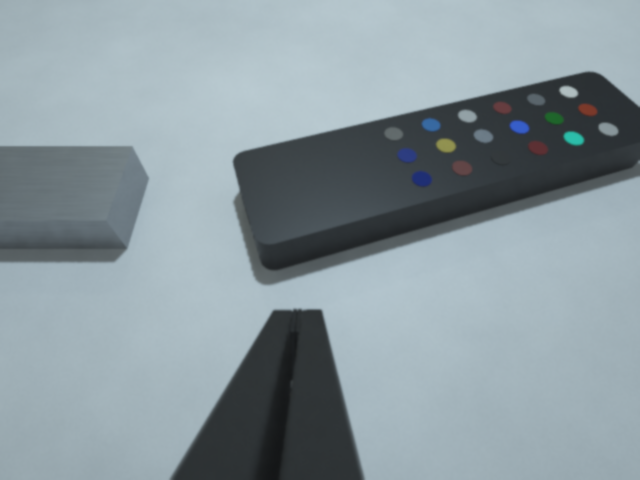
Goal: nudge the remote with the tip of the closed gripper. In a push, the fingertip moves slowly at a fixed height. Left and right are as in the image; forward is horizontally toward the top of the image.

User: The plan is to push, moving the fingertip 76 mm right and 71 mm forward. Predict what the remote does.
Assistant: It slides along with almost no turn.

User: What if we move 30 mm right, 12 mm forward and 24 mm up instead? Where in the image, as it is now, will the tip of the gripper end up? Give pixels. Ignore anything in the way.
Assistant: [405, 257]

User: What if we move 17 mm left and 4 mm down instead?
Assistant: [244, 334]

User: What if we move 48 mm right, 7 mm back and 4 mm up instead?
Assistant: [462, 350]
